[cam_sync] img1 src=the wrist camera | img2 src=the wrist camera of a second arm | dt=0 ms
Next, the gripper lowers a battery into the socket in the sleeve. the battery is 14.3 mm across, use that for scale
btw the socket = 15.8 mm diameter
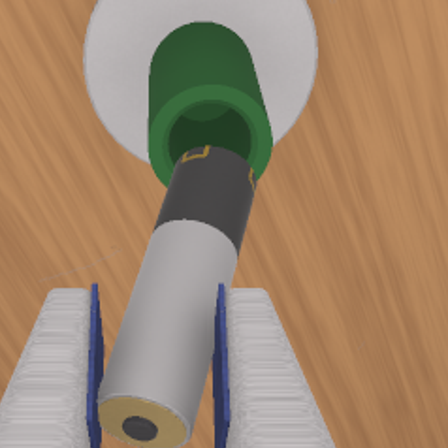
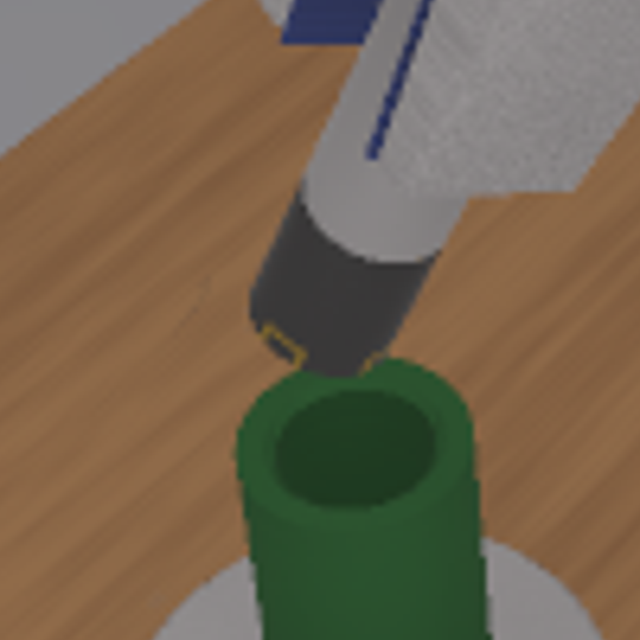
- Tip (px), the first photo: (215, 177)
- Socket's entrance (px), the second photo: (354, 440)
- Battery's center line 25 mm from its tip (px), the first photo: (182, 288)
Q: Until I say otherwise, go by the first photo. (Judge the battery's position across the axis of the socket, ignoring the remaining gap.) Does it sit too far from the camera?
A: No.
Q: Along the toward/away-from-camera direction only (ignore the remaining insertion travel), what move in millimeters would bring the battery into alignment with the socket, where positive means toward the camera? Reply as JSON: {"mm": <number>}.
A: {"mm": -1.9}
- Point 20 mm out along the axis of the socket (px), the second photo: (337, 294)
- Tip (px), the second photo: (320, 319)
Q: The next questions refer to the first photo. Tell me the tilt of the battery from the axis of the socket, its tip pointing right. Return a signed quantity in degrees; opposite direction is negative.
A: 17
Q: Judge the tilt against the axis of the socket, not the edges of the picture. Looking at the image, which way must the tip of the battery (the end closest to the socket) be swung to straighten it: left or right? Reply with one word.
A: left
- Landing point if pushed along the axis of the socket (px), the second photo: (336, 448)
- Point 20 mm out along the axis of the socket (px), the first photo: (215, 194)
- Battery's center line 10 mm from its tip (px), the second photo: (353, 252)
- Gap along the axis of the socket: 17.7 mm
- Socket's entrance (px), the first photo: (210, 146)
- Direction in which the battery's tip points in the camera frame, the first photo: [0.24, -0.81, 0.54]
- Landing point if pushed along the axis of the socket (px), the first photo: (210, 136)
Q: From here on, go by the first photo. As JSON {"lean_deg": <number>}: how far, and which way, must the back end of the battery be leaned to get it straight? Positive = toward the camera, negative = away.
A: {"lean_deg": 16}
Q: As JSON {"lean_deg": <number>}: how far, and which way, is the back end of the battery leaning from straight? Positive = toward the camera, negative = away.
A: {"lean_deg": -16}
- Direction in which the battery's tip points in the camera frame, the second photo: [-0.37, 0.68, 0.63]
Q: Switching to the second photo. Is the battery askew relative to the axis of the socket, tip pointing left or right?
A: Left
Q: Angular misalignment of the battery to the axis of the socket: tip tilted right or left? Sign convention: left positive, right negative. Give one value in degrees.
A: 22
